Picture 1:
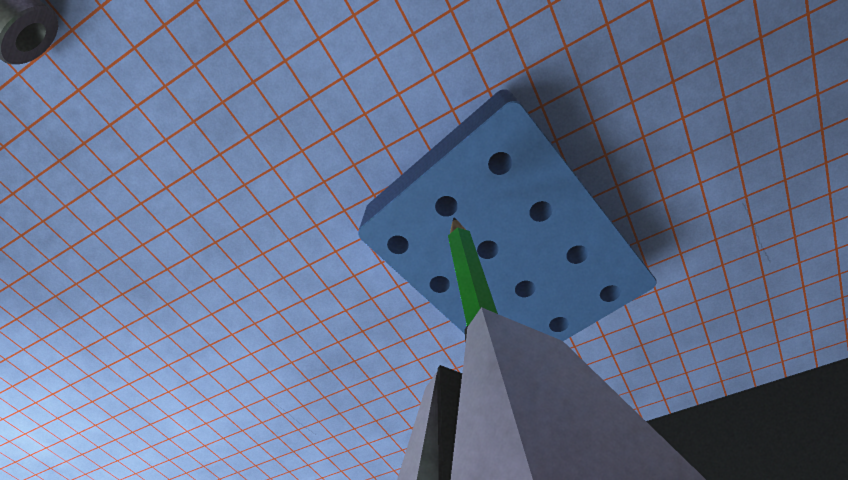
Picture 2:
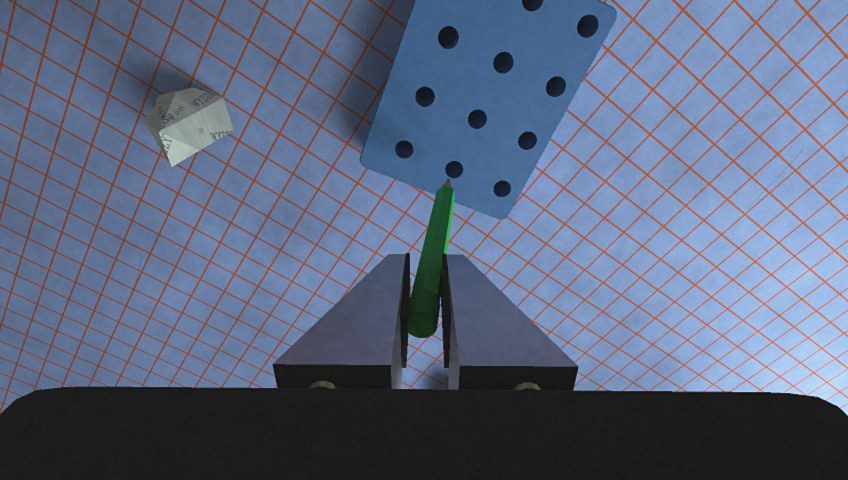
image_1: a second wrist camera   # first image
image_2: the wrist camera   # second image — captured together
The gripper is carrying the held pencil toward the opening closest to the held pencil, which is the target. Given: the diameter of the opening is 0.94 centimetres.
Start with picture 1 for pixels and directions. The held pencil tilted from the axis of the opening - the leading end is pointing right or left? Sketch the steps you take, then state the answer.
Leading end at (454, 218)
50 mm back along its center line: (472, 284)
If it were straight, that would be at (462, 299)
The difference has a component of 11.0 px right
At about 3.72 px/mm, that's 11.0 / 3.72 = 3.0 mm
Its tail end leans asin(3.0 / 50) = 3° that way, so its leading end points left
Answer: Left

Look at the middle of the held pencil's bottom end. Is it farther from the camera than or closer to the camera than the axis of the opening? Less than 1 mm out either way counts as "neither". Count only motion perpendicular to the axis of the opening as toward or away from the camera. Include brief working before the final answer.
Picture 1: leading end at (454, 218), opening at (446, 206)
Picture 2: leading end at (448, 179), opening at (454, 169)
Let g be the gap along the axis, d the offset away from picture 1's camera, and s the offset to the right in picture 1
s ≈ 2.7 mm
In picture 1 it looks 4.7 mm out along the axis: 0.41 g + 0.91 d - 0.02 s = 4.7
In picture 2 it looks 4.1 mm out along the axis: 0.32 g - 0.33 d - 0.89 s = 4.1
Solving: g = 17.6 mm, d = -2.7 mm
Answer: Closer

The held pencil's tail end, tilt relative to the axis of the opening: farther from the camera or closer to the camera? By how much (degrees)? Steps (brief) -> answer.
Leading end at (454, 218)
50 mm back along its center line: (472, 284)
If it were straight, that would be at (462, 299)
The difference has a component of 13.5 px closer to the camera
At about 3.02 px/mm, that's 13.5 / 3.02 = 4.5 mm
Its tail end leans asin(4.5 / 50) = 5° that way, so its leading end points farther from the camera
Answer: Closer, 5°

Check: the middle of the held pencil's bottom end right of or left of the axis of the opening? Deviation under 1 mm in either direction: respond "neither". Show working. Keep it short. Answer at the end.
Leading end at (454, 218), opening at (446, 206)
Gap along the axis ≈ 17.4 mm
Pushed straight in, it lands at (452, 199)
Its miss has a component of 6.5 px right
Scale that way ≈ 2.44 px/mm
Offset = 6.5 / 2.44 = 2.7 mm
Answer: Right
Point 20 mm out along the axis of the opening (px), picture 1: (447, 228)
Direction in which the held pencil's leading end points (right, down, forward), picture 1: [-0.03, -0.40, 0.92]
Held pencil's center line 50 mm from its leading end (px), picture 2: (440, 223)
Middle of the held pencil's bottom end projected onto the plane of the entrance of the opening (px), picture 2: (447, 168)
